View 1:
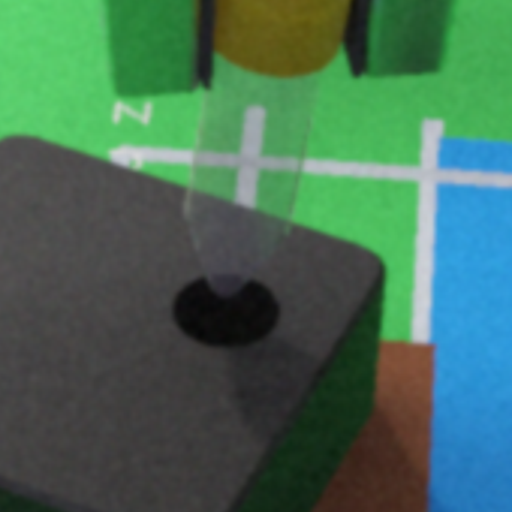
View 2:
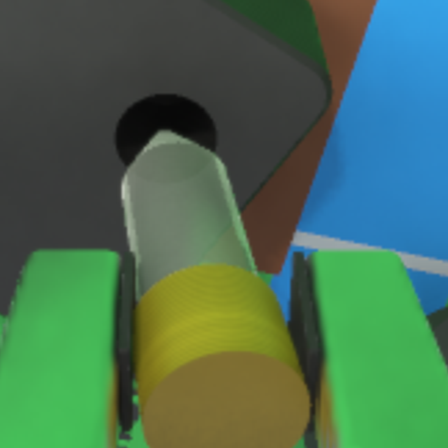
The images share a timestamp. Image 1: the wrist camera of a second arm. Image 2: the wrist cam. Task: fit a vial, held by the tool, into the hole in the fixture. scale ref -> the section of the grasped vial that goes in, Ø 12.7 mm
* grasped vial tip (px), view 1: (224, 287)
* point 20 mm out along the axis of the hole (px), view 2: (165, 224)
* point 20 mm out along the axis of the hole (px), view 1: (230, 184)
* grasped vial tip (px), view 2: (164, 141)
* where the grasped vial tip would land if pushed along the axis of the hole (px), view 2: (164, 131)
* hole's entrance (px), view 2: (166, 139)
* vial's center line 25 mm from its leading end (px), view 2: (190, 254)
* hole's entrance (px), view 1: (226, 310)

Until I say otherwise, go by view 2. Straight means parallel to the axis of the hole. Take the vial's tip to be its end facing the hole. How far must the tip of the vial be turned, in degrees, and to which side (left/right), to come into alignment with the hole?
7 degrees, right

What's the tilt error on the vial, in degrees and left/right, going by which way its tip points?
7° left
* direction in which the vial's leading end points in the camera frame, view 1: [-0.13, 0.65, 0.75]
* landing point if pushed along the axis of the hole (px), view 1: (223, 304)
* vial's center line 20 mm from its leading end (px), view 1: (248, 159)

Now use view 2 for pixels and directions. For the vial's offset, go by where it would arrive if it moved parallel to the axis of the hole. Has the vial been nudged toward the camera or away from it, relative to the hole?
Toward it

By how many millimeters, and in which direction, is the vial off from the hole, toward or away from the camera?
1.1 mm toward the camera
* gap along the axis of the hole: 2.7 mm
